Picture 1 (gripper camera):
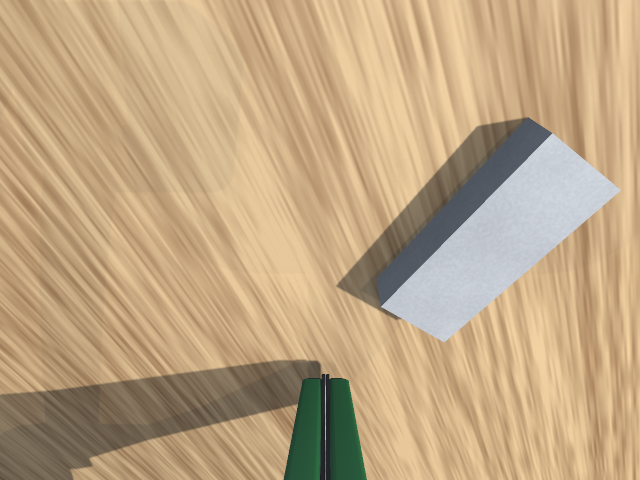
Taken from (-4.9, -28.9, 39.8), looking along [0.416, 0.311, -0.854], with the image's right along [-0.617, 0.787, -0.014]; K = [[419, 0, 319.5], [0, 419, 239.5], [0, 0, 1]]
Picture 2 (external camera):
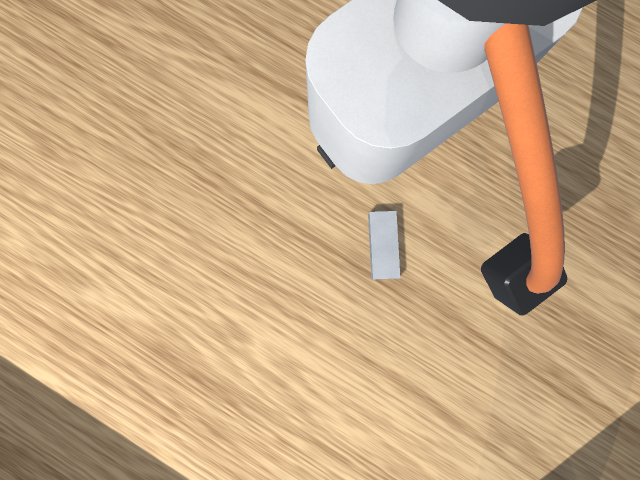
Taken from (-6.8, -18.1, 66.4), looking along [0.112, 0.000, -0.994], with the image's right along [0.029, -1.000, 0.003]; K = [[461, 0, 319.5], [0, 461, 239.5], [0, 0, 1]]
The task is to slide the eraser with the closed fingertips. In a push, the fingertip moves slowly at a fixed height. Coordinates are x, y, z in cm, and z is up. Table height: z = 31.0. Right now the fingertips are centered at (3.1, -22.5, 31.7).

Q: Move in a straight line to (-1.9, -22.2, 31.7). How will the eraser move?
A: It slides, and turns counterclockwise by about 15° (seen from above).

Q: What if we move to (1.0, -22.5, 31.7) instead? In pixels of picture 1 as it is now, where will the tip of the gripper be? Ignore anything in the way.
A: (374, 354)

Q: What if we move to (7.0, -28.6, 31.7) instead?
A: (72, 374)

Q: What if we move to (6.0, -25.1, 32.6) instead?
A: (191, 436)
